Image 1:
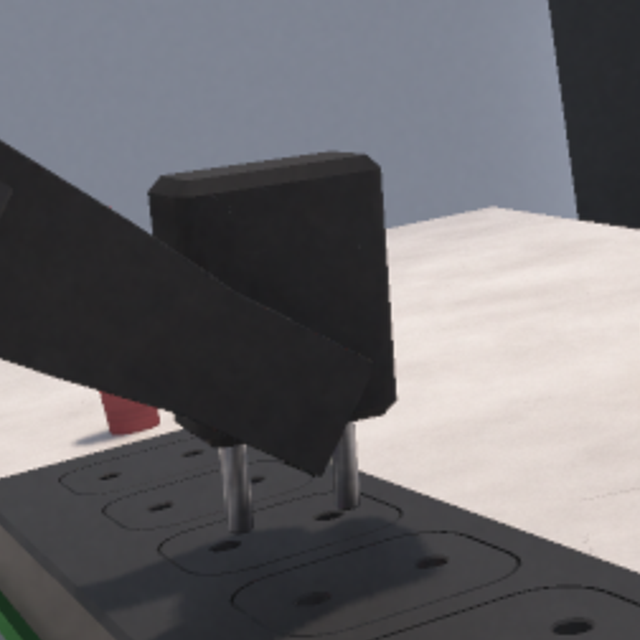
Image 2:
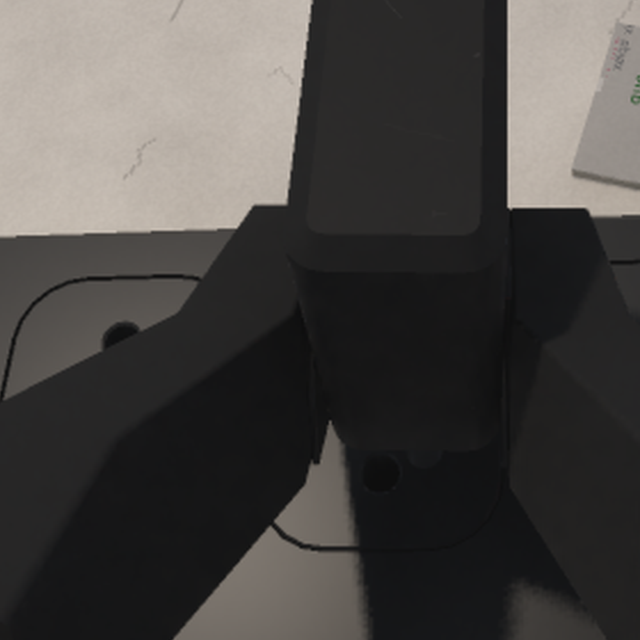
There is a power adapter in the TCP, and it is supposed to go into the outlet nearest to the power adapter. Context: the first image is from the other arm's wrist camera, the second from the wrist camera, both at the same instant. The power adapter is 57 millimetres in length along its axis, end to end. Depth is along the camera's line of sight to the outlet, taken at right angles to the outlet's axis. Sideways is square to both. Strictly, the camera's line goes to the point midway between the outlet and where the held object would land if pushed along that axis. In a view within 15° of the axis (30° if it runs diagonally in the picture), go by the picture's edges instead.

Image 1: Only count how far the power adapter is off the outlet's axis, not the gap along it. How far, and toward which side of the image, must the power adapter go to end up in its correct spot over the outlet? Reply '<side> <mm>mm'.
left 3mm
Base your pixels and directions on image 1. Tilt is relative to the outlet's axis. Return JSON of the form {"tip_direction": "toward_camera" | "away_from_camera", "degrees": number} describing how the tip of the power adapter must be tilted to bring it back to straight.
{"tip_direction": "toward_camera", "degrees": 3}
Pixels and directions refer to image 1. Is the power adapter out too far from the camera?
No
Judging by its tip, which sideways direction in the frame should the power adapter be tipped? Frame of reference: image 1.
Right
